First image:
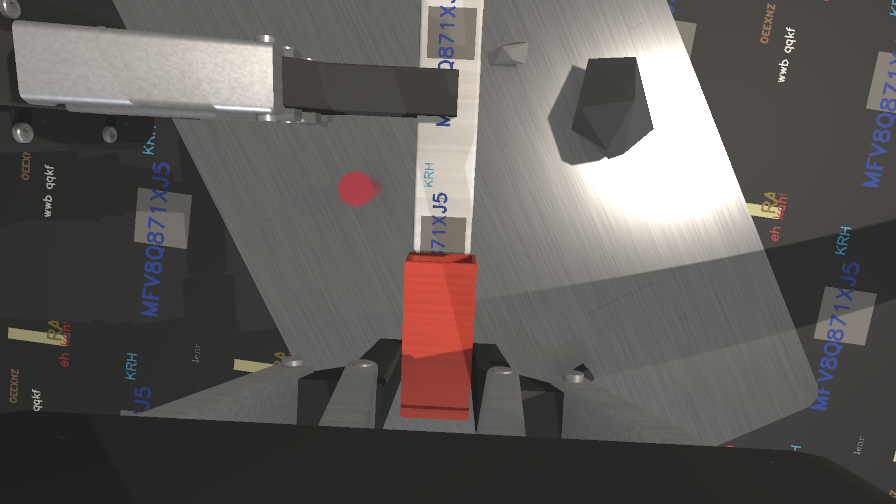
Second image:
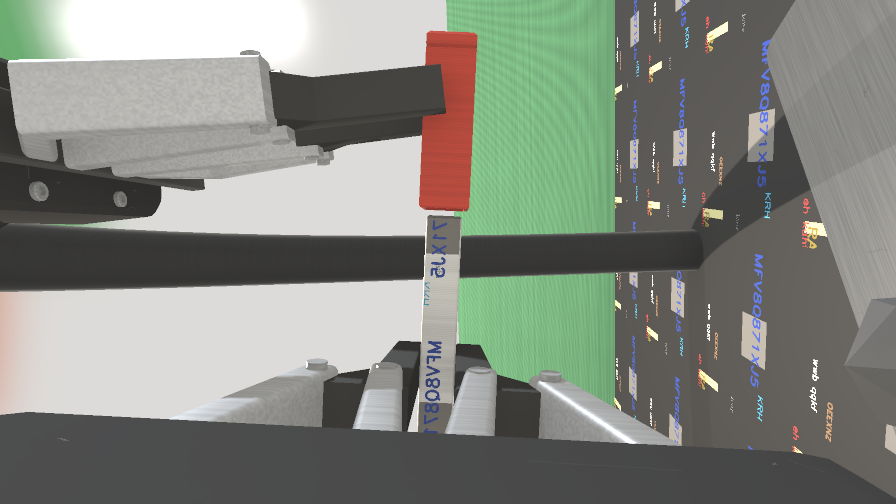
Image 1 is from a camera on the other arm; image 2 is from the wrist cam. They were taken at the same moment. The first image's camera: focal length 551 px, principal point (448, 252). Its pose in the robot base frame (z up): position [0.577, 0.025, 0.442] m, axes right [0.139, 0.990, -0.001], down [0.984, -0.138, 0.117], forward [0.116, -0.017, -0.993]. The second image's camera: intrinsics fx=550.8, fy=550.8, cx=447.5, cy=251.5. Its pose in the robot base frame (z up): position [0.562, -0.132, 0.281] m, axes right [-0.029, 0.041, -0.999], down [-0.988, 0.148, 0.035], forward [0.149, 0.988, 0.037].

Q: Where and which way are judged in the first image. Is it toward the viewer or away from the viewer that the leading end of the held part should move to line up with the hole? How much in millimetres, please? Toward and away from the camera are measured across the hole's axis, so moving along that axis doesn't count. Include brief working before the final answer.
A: The first image: tip at (442, 250), hole at (441, 257)
The second image: tip at (444, 216), hole at (444, 209)
Let g be the gap along the axis, d the offset away from the first image's camera, and s the offset to the right in the first image
s ≈ 0.0 mm
In the first image it looks 2.0 mm out along the axis: 0.98 g + 0.21 d = 2.0
In the second image it looks 0.1 mm across the axis (right is positive): 1.0 d + 0.05 s = 0.1
Solving: g = 2.0 mm, d = 0.1 mm
Answer: Toward, 0.1 mm

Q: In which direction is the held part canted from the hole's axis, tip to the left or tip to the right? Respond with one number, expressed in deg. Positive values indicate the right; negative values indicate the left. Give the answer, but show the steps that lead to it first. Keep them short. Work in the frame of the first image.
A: Tip at (442, 250)
50 mm back along its center line: (449, 65)
If it were straight, that would be at (449, 65)
The difference has a component of 0.0 px to the left
At about 3.79 px/mm, that's 0.0 / 3.79 = 0.0 mm
Its back end leans asin(0.0 / 50) = 0° that way
Answer: 0

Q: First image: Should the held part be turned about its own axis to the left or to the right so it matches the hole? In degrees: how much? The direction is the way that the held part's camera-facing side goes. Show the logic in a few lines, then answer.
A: Across its tip, its midline runs from (416, 249) to (467, 251)
Matched to the hole, that would run from (416, 249) to (467, 251)
So it's rolled about 0°
Answer: 0°
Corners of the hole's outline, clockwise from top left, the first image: (412, 252), (471, 255), (472, 263), (409, 260)
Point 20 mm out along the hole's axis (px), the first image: (444, 186)
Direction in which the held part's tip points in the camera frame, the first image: [-0.04, 0.98, 0.20]
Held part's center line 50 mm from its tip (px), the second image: (436, 390)
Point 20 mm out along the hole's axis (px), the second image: (441, 279)
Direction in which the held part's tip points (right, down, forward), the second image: [0.05, -1.00, -0.04]
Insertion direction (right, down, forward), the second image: [0.05, -1.00, -0.04]
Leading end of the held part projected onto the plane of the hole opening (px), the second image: (445, 209)
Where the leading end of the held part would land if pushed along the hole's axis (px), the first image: (441, 257)
